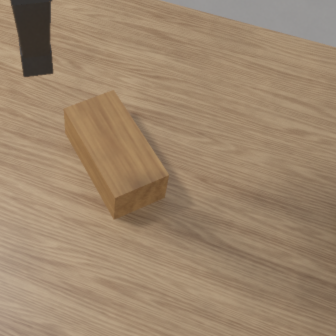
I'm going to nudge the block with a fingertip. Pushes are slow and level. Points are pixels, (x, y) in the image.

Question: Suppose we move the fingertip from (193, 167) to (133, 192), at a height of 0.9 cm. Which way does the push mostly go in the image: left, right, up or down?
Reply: left

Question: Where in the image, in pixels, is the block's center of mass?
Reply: (113, 152)

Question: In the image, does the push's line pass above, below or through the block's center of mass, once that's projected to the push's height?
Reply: Below it

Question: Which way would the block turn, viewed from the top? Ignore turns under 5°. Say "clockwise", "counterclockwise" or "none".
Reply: clockwise
